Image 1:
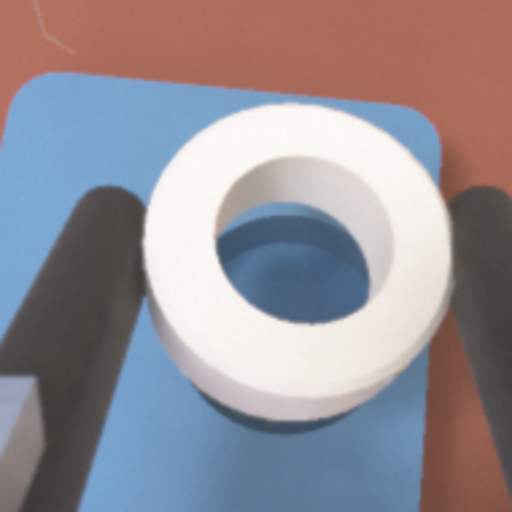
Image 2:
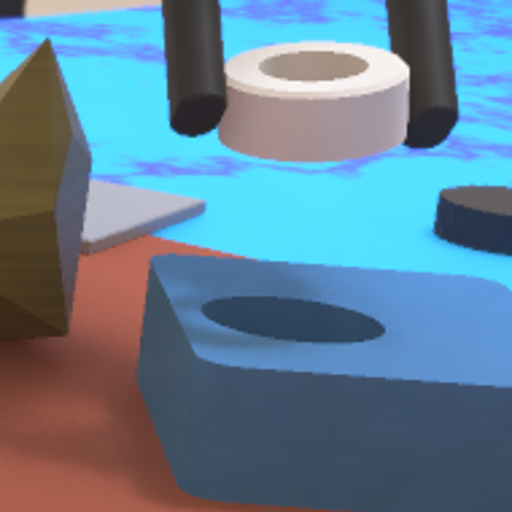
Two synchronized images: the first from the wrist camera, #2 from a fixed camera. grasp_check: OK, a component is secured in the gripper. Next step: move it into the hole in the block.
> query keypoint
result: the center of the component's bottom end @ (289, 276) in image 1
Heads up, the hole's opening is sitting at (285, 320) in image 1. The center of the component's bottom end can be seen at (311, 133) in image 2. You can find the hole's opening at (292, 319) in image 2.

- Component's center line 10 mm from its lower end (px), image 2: (312, 87)
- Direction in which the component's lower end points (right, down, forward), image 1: [-0.14, 0.43, 0.89]
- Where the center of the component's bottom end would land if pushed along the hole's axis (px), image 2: (285, 316)
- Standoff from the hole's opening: 40 mm
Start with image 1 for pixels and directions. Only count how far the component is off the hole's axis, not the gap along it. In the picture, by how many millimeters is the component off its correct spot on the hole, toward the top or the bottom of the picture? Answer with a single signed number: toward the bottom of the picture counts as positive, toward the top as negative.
+2 mm
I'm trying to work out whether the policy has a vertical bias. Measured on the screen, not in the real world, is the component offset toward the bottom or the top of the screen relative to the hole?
Bottom
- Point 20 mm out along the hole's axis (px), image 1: (284, 294)
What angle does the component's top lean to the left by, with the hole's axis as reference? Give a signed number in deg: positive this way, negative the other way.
-8
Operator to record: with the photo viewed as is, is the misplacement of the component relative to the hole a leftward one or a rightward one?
Rightward
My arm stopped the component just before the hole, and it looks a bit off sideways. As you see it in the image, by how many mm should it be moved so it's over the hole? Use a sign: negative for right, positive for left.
+1 mm
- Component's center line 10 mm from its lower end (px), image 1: (299, 250)
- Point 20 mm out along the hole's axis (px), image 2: (305, 228)
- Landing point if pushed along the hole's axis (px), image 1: (290, 332)
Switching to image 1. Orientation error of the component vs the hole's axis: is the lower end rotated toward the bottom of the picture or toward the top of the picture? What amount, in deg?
6 degrees down
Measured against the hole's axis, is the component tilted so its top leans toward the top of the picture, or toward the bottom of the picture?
Up
